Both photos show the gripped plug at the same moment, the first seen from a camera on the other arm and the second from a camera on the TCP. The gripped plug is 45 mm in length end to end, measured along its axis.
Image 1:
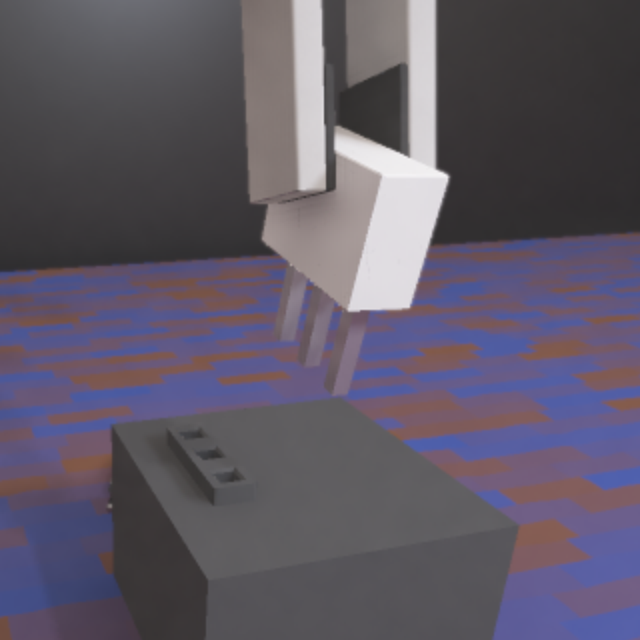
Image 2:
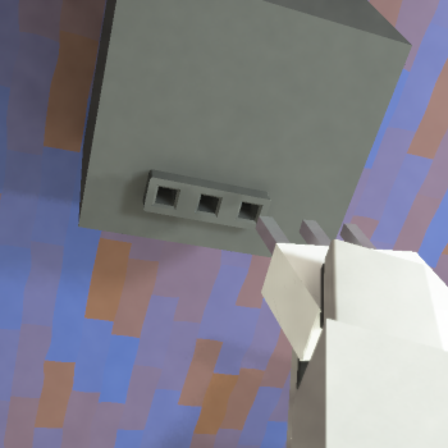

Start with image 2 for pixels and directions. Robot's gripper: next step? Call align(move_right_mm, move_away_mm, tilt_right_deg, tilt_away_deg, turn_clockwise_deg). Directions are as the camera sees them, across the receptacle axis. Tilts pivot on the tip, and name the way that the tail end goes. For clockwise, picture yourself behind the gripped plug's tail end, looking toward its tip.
align(-23.5, 2.7, -9, -3, 1)
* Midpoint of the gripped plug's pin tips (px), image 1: (307, 362)
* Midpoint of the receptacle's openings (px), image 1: (208, 452)
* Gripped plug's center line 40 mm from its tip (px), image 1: (351, 176)
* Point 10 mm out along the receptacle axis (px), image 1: (210, 416)
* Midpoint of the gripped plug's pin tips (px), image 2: (307, 226)
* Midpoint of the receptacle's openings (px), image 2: (208, 205)
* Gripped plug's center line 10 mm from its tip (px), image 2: (322, 246)
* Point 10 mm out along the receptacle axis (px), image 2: (212, 223)
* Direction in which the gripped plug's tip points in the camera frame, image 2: [-0.39, -0.58, 0.71]
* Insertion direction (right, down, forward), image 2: [-0.23, -0.60, 0.76]
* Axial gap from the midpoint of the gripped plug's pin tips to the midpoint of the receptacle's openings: 29.0 mm
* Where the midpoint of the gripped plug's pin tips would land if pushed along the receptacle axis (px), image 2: (285, 173)
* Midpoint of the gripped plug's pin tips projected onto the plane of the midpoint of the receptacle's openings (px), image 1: (296, 480)
